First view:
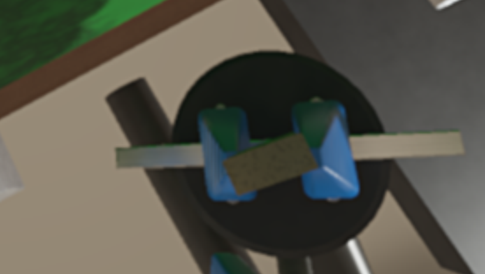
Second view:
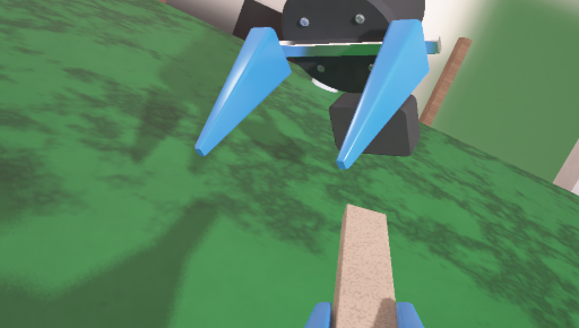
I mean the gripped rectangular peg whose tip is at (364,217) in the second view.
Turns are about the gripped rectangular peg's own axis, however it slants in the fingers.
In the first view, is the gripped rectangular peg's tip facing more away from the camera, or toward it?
Toward

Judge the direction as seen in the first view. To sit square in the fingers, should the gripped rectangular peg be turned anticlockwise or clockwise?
Clockwise

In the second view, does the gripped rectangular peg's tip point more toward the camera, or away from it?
Away
